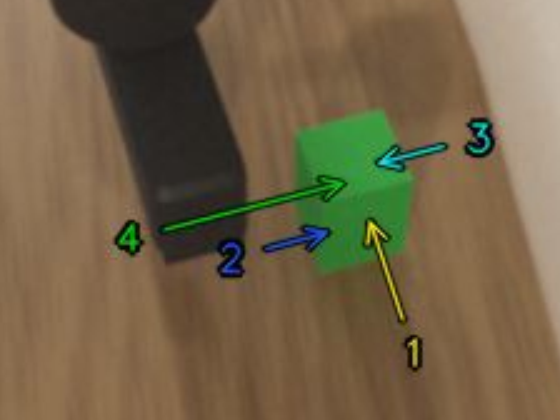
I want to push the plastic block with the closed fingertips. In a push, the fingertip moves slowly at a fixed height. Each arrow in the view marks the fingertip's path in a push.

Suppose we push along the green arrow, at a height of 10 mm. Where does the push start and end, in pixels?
From (163, 229) to (342, 183)

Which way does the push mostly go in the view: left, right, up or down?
right

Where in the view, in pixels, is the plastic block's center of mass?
(350, 192)

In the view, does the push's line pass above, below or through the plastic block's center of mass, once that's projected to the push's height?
Above it

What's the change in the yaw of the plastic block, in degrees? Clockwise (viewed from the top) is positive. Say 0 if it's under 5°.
29
